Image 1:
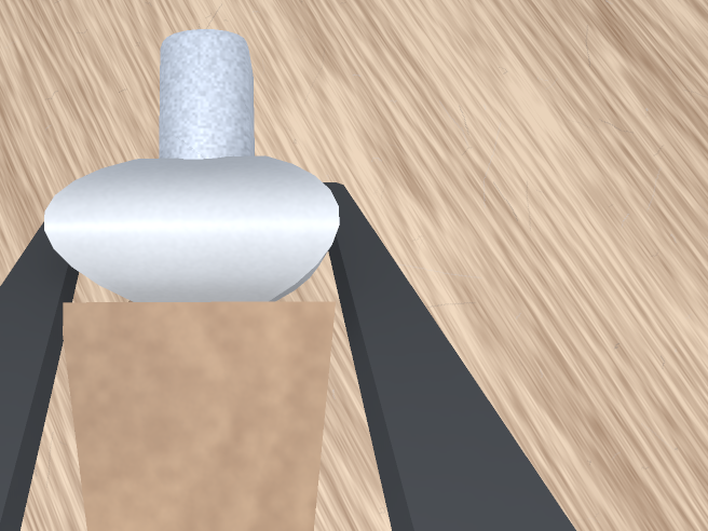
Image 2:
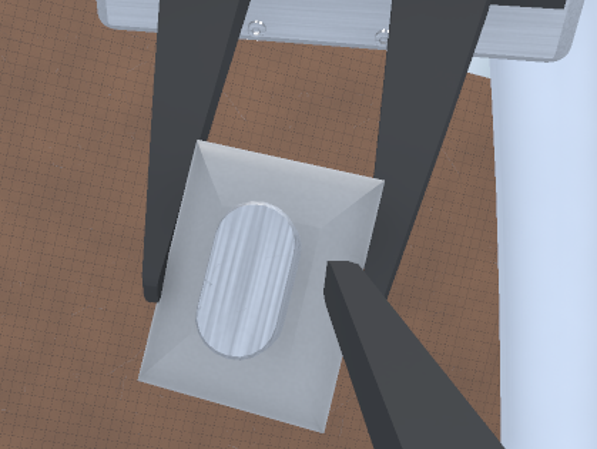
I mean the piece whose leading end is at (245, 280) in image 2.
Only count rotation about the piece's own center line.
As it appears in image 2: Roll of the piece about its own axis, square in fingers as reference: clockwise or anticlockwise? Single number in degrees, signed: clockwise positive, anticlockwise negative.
6

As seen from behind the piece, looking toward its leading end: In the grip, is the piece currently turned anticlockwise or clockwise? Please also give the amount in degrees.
Anticlockwise, 6°
